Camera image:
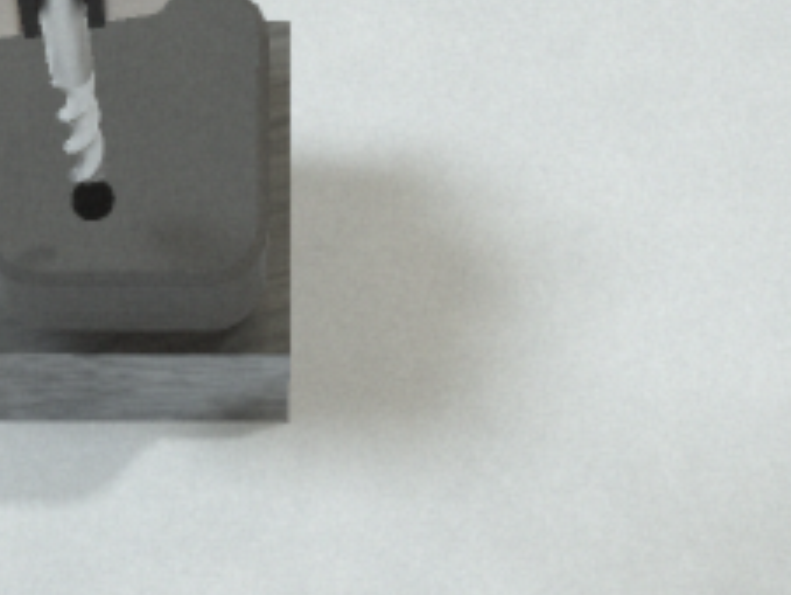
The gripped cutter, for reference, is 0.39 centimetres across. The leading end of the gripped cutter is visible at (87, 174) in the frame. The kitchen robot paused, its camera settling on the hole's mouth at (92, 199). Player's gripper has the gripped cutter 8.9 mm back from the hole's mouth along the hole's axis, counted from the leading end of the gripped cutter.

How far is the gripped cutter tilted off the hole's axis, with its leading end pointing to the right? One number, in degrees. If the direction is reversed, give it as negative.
0
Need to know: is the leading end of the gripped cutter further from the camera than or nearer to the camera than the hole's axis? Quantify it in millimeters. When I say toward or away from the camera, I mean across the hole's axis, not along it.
0.0 mm
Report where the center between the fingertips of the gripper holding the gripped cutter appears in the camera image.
(60, 2)
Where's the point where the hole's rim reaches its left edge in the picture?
(71, 203)
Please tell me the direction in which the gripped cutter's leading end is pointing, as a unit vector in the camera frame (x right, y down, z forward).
[-0.02, 0.43, 0.90]
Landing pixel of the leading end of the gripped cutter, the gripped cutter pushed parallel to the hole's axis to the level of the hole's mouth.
(91, 199)
